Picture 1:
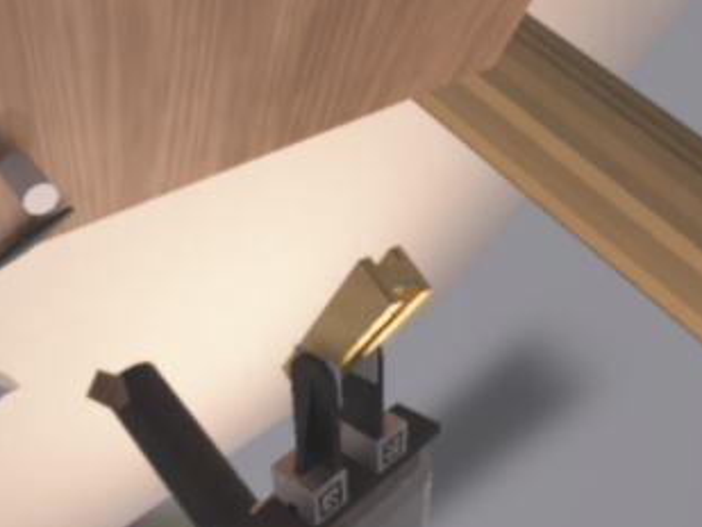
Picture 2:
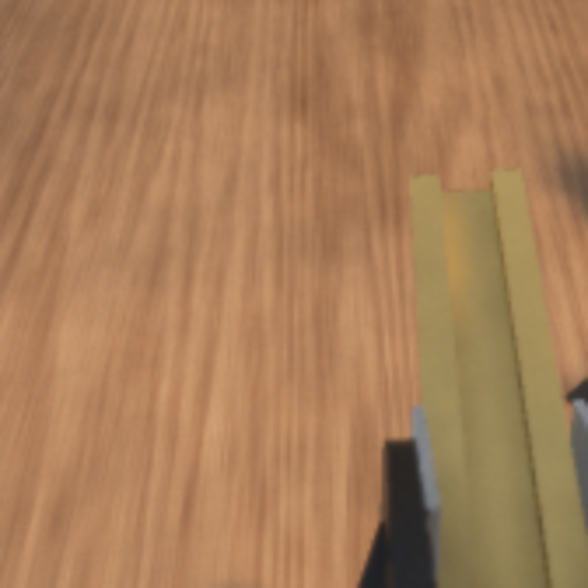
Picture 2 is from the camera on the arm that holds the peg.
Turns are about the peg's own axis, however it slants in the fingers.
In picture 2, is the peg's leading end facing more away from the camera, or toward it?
away
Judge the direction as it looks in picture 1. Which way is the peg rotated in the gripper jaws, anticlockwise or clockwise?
clockwise
